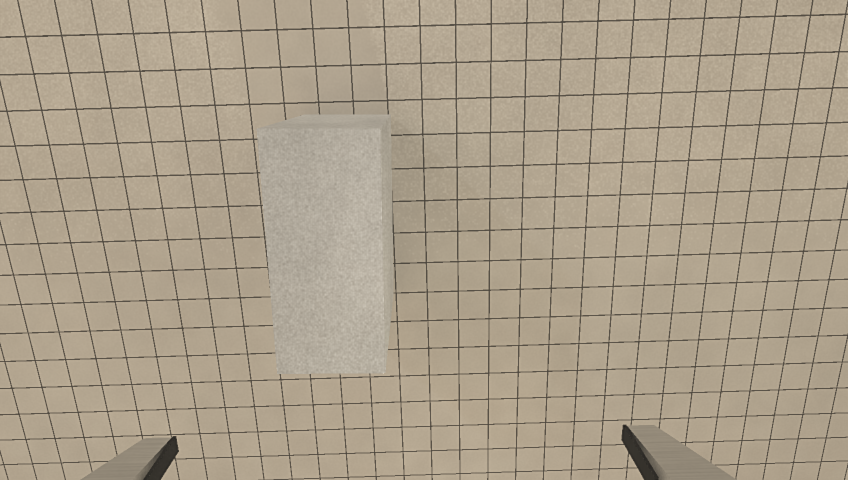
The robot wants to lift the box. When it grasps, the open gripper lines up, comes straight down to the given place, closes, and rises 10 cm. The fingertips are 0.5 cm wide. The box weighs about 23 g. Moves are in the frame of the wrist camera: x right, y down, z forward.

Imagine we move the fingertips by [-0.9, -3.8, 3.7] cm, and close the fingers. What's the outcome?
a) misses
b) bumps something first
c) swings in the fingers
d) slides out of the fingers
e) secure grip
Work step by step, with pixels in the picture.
Open fingertips: [203, 277] and [551, 268]
Their height above the table: 1.9 cm
Way in: clear.
The fingers overlap it by 3.7 cm from their tips.
Width at the pads: 2.7 cm
Once gripped, the pads press on it about 5° from head-on.
Weight: about 23 g
Center of mass: [340, 229], 1.7 cm horizontally from the middle of where it's gripped
The pads can hold that.
Answer: e
